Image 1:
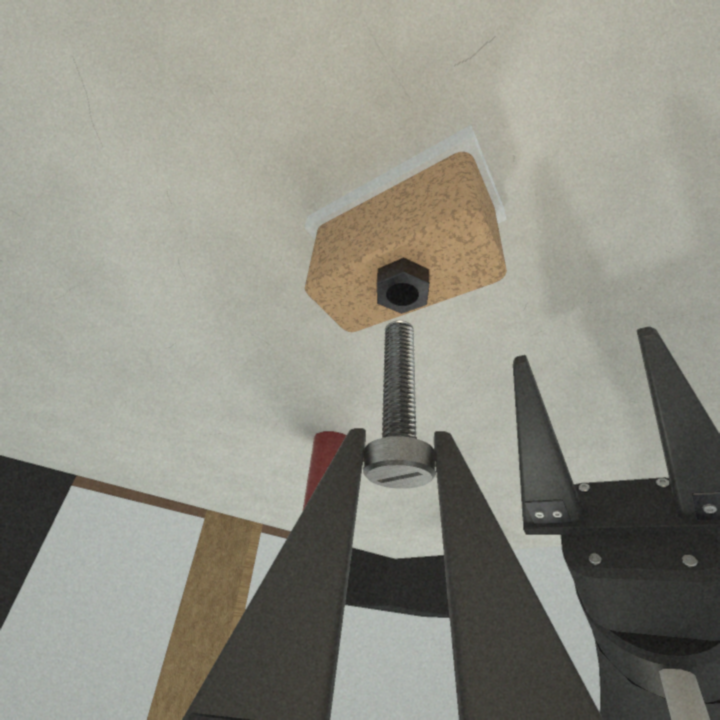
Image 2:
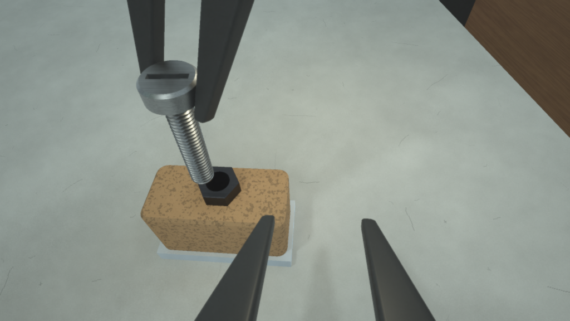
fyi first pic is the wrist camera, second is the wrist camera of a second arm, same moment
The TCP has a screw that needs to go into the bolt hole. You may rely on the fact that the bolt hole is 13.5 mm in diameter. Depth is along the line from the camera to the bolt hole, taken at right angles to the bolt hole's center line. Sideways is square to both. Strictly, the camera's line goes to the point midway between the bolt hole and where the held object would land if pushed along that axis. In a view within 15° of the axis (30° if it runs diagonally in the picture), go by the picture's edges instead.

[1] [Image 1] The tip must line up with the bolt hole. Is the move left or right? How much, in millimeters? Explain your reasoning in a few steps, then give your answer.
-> Tip at (399, 329), bolt hole at (402, 294)
Gap along the axis ≈ 12.8 mm
Pushed straight in, it lands at (399, 305)
Its miss has a component of 2.2 px left
Scale that way ≈ 2.42 px/mm
Offset = 2.2 / 2.42 = 0.9 mm
=> 0.9 mm right
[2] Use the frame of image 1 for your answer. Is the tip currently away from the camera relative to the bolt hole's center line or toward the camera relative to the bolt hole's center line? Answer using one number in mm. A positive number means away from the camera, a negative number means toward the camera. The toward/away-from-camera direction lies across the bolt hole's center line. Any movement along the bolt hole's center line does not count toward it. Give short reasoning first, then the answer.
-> Image 1: tip at (399, 329), bolt hole at (402, 294)
Image 2: tip at (202, 175), bolt hole at (217, 181)
Let g be the gap along the axis, d the offset away from image 1's camera, and s the offset to the right in image 1
s ≈ -0.9 mm
In image 1 it looks 13.8 mm out along the axis: 0.72 g + 0.7 d = 13.8
In image 2 it looks 5.5 mm out along the axis: 0.6 g - 0.43 d - 0.67 s = 5.5
Solving: g = 12.8 mm, d = 6.5 mm
=> 6.5
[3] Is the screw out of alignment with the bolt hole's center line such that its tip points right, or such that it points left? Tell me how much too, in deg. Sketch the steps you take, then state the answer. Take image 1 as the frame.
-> Tip at (399, 329)
50 mm back along its center line: (399, 444)
If it were straight, that would be at (396, 445)
The difference has a component of 3.1 px right
At about 3.04 px/mm, that's 3.1 / 3.04 = 1.0 mm
Its tail end leans asin(1.0 / 50) = 1° that way, so its tip points left
=> 1 degree left
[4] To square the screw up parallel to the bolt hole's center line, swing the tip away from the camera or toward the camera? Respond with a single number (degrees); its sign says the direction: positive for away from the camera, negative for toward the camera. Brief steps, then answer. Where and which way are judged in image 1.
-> Tip at (399, 329)
50 mm back along its center line: (399, 444)
If it were straight, that would be at (396, 445)
The difference has a component of 1.5 px toward the camera
At about 1.21 px/mm, that's 1.5 / 1.21 = 1.2 mm
Its tail end leans asin(1.2 / 50) = 1° that way, so its tip points away from the camera
=> -1
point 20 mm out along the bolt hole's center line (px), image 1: (401, 332)
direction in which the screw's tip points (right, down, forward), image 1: [0.06, -0.80, 0.59]
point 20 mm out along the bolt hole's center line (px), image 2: (209, 158)
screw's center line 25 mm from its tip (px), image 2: (191, 142)
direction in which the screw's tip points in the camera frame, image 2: [0.01, 0.62, 0.78]
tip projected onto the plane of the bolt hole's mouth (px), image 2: (208, 188)
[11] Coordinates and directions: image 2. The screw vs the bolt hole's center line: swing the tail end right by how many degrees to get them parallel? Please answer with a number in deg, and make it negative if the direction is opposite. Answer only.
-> -2
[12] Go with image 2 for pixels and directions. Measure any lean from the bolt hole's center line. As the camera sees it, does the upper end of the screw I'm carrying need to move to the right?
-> No
